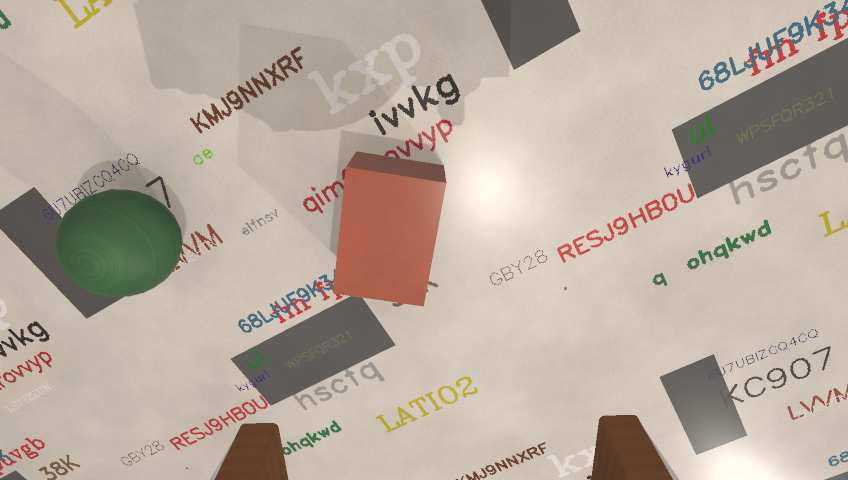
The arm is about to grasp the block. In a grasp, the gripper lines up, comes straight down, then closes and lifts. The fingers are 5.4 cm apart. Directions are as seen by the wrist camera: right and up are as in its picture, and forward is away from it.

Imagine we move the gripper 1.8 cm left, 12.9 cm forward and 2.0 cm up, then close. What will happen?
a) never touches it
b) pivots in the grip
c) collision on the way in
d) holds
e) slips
d

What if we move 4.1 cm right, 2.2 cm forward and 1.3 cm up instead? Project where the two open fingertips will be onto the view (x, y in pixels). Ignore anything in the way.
(499, 359) and (745, 353)
